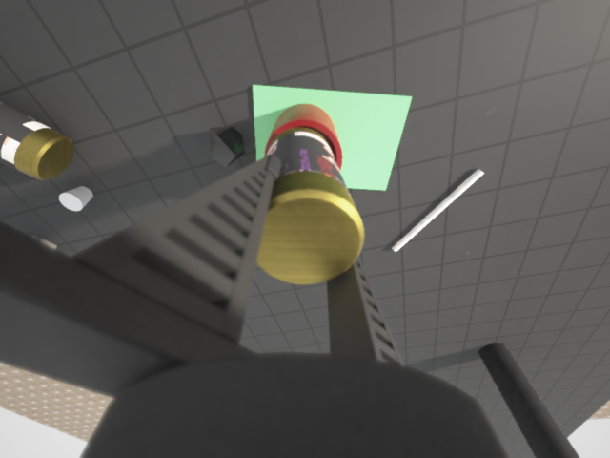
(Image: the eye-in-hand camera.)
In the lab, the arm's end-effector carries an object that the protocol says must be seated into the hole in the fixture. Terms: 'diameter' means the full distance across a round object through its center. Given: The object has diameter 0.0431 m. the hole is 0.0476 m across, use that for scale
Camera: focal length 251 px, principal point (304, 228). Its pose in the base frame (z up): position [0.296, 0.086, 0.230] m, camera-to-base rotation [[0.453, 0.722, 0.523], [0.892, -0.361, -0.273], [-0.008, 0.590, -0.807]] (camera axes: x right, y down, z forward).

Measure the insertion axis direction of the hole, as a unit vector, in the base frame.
[0.00, 0.00, -1.00]
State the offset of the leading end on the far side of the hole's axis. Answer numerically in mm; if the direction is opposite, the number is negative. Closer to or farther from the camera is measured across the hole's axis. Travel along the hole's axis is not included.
-3.7
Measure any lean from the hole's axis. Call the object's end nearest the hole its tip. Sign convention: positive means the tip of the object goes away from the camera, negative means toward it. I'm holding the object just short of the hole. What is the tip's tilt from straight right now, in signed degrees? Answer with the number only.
2.4
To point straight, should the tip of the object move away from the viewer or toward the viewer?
toward
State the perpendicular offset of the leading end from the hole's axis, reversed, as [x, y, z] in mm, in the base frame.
[4.6, 0.6, 0.0]
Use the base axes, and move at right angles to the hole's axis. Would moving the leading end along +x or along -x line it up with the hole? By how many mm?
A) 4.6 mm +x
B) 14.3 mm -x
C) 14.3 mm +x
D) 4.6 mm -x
A
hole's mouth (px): (303, 161)
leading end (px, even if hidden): (299, 160)
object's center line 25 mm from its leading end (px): (300, 174)
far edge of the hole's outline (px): (301, 190)
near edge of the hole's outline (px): (305, 126)
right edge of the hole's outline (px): (336, 163)
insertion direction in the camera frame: [0.01, -0.59, 0.81]
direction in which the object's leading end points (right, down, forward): [-0.05, -0.56, 0.83]
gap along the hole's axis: 8.6 mm
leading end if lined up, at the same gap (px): (303, 165)
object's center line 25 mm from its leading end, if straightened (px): (298, 175)
